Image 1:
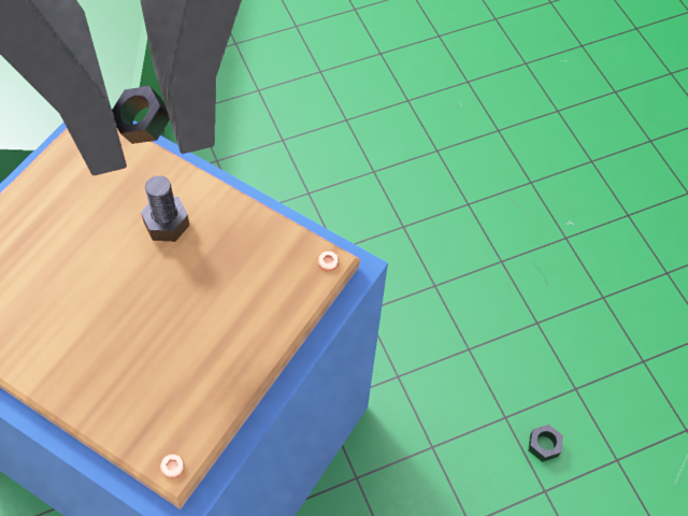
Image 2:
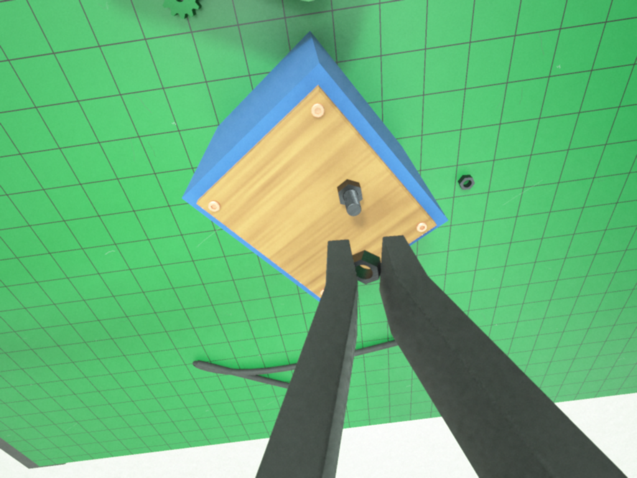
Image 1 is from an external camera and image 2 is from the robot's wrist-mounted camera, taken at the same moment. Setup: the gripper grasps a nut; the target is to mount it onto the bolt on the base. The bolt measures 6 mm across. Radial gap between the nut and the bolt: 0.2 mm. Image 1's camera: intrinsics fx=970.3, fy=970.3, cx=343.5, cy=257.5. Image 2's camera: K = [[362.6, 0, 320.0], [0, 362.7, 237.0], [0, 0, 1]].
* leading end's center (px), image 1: (147,121)
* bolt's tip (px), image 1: (157,185)
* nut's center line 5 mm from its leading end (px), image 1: (134,109)
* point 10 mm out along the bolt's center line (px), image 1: (151,158)
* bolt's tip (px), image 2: (354,210)
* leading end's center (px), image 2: (366,261)
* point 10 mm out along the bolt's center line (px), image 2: (357,224)
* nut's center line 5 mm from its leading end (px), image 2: (363,272)
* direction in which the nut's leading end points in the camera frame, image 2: [0.32, -0.62, 0.72]
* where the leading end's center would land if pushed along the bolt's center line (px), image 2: (355,218)
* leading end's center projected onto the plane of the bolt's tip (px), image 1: (164,197)

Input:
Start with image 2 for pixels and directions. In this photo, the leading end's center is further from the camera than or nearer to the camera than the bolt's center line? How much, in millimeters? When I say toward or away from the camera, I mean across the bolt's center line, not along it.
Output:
4 mm further

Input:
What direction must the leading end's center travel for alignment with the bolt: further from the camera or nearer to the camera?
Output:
nearer

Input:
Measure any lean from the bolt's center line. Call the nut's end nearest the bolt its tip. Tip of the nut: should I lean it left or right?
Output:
Left.

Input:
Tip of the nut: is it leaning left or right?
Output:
Right.

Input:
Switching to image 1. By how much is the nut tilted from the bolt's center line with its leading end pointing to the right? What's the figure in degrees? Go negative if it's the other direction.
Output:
+22

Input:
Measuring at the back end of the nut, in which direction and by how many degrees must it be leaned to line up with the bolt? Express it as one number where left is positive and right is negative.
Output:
-22°
